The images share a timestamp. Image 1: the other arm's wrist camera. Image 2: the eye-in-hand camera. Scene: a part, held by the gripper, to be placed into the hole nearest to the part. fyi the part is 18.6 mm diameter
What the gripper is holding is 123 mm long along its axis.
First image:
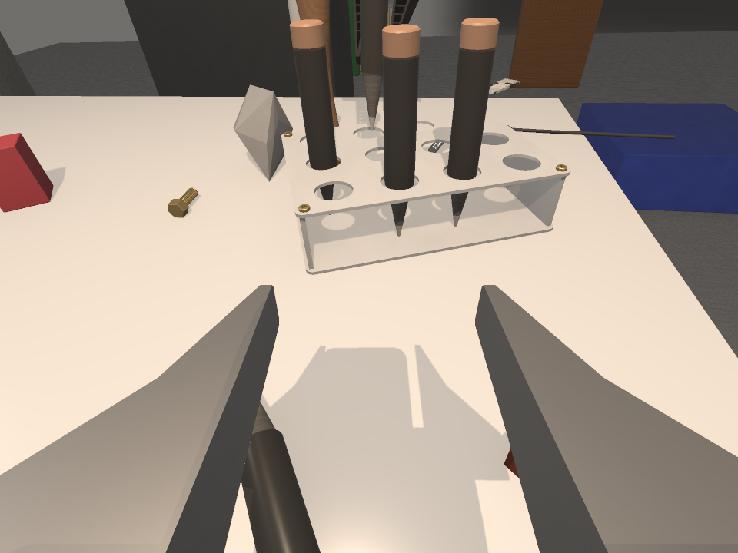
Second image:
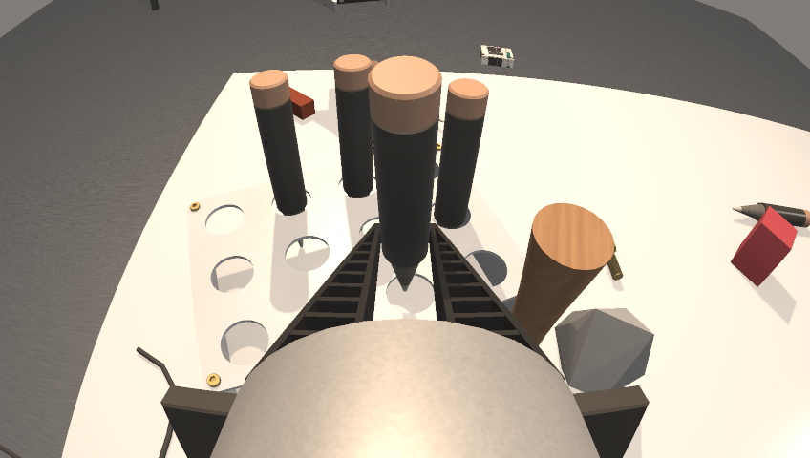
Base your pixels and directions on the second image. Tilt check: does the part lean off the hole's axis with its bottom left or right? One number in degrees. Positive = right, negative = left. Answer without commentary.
1

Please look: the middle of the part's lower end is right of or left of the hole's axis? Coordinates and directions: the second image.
left

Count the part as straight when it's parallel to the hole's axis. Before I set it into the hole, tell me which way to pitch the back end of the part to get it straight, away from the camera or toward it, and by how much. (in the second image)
Away from the camera by 9°
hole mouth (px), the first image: (368, 132)
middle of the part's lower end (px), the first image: (371, 130)
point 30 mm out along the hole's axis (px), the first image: (366, 91)
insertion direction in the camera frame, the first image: [0.04, 0.76, 0.65]
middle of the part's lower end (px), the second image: (404, 289)
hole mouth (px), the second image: (410, 292)
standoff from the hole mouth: 2 mm
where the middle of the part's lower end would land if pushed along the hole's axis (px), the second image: (404, 292)
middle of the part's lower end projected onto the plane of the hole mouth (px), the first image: (372, 132)

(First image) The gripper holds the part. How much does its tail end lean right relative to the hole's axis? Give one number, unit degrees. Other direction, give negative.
3

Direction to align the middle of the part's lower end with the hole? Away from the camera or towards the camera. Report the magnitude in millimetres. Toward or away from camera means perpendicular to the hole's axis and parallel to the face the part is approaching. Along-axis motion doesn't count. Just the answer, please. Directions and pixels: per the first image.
1 mm away
